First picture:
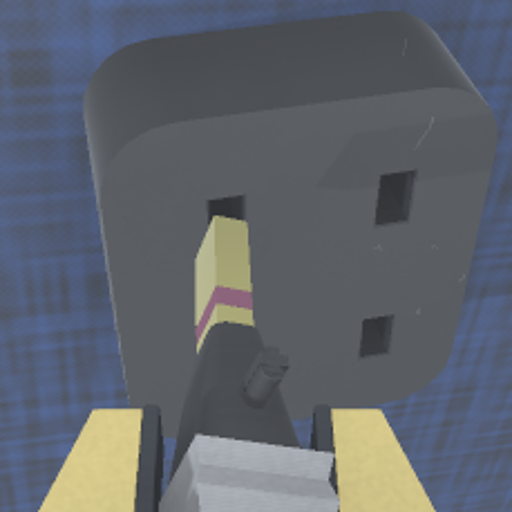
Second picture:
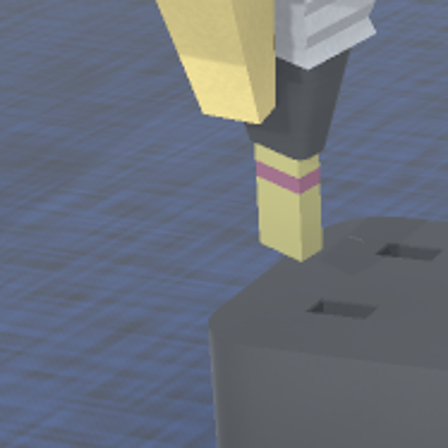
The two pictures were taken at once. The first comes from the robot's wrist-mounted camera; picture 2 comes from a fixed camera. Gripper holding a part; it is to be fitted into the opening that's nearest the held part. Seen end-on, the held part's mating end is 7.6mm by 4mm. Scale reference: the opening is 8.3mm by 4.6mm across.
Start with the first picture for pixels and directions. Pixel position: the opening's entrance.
(227, 224)
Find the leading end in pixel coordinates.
(220, 239)
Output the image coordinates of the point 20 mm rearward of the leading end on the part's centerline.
(225, 380)
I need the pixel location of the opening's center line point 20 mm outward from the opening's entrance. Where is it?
(264, 334)
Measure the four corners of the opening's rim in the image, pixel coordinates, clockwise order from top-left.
(209, 201), (245, 196), (245, 246), (211, 251)
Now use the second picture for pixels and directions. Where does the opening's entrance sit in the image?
(343, 308)
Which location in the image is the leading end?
(291, 246)
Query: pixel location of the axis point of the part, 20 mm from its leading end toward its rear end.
(285, 118)
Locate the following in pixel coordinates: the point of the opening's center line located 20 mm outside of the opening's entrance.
(335, 170)
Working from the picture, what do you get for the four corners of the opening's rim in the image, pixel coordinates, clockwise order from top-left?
(308, 311), (322, 299), (378, 305), (364, 318)
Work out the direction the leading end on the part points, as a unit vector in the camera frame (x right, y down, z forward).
[-0.05, 0.84, 0.54]
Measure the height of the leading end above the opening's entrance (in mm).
9
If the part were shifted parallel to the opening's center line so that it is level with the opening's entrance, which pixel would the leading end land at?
(295, 311)
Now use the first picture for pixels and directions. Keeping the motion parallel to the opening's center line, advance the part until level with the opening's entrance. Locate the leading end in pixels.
(205, 191)
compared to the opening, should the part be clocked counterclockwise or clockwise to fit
counterclockwise
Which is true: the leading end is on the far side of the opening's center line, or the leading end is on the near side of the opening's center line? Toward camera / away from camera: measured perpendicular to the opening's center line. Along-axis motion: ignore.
Near side
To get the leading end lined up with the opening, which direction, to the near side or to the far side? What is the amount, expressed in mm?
6 mm to the far side
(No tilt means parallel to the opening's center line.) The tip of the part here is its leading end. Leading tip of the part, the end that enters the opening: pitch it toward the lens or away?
Away
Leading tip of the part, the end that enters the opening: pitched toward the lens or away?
Toward the lens
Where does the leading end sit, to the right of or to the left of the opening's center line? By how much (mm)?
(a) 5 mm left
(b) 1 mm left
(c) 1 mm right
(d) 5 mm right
b
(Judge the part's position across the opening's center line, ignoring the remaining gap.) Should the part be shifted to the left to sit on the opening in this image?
No
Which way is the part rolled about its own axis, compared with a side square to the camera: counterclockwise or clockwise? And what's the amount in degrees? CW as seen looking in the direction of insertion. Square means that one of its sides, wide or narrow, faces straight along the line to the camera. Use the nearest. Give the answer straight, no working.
19° clockwise
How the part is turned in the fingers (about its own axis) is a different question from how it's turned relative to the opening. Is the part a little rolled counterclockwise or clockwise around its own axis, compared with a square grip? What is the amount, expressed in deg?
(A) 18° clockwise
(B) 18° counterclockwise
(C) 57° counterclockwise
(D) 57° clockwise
A
